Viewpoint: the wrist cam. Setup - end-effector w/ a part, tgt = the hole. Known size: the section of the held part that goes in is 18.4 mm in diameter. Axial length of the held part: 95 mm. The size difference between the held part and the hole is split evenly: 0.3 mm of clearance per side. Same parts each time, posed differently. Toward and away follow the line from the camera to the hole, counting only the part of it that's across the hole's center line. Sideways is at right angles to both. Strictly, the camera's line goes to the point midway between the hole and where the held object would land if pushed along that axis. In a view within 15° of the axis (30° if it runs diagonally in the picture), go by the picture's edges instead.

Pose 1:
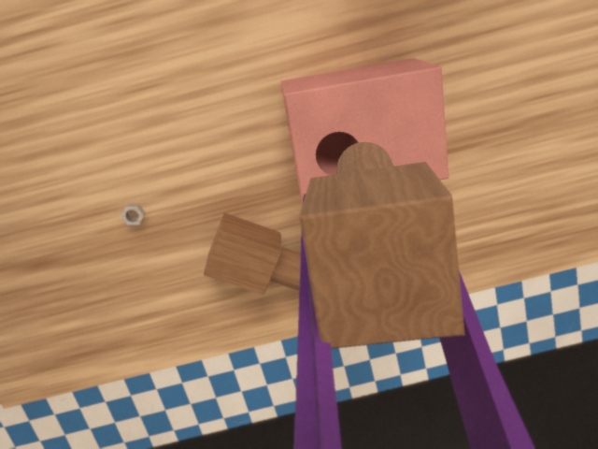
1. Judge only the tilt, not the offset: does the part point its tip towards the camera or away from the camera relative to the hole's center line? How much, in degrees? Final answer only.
Away, 8°
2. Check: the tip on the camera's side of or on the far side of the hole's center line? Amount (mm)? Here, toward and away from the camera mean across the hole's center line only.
Camera's side, 3.6 mm
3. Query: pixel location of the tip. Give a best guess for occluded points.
[364, 168]

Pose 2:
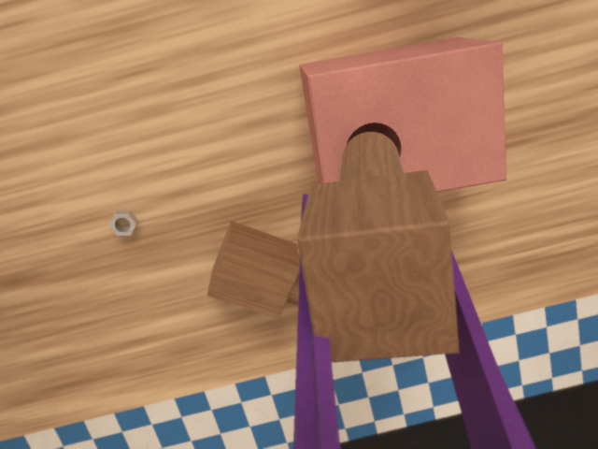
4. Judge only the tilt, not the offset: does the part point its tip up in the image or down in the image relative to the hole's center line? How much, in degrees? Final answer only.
0°
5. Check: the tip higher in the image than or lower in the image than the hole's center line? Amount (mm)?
Lower, 1.7 mm
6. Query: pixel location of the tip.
[370, 158]
